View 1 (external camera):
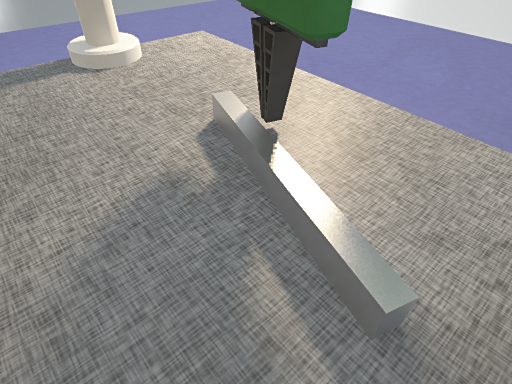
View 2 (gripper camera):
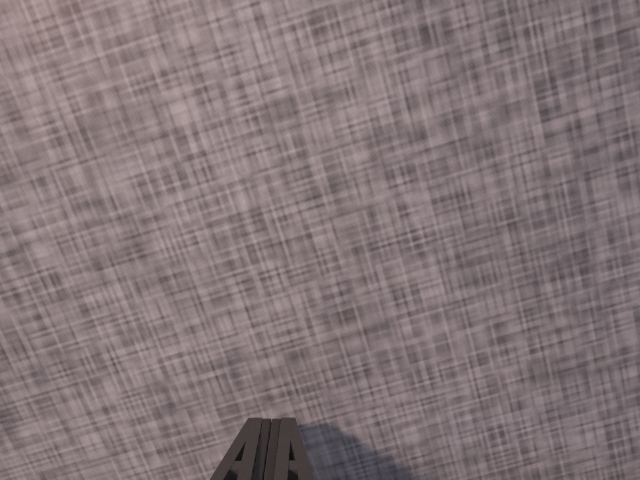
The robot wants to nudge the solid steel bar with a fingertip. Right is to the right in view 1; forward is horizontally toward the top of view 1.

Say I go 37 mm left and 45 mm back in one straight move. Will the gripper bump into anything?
Yes
